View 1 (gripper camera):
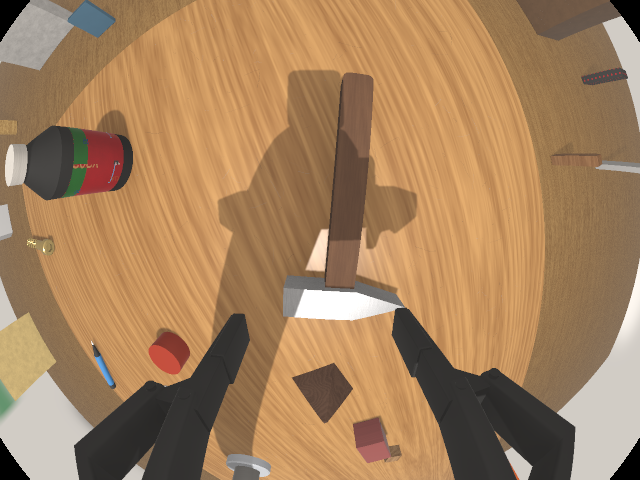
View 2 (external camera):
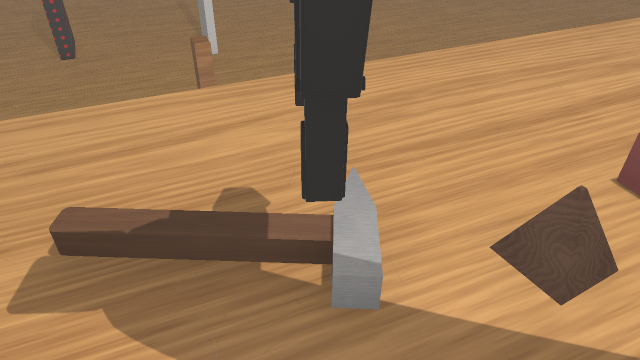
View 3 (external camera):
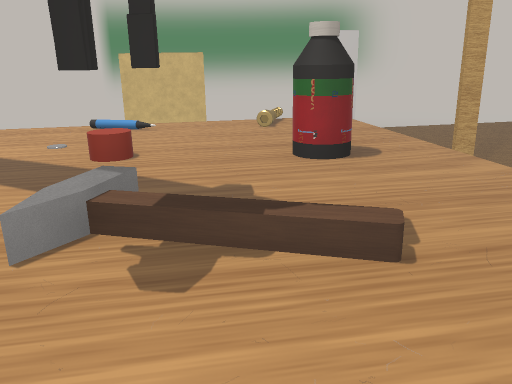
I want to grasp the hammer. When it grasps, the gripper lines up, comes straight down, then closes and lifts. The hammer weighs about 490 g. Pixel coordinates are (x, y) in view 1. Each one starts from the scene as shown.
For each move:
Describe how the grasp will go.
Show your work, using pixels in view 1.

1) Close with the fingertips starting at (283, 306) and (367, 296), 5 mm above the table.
Way in: a finger hits the hammer at (376, 298).
Answer: A finger hits the hammer on the way in.

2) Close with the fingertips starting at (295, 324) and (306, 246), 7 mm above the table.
Way in: clear.
The fingers overlap it by 19 mm from their tips.
Width at the pads: 26 mm
Once gripped, the pads press on it head-on.
Weight: about 490 g
Center of mass: (334, 288), 31 mm horizontally from the middle of where it's gripped
The pads can hold that.
Answer: It's held firmly, and lifts cleanly.
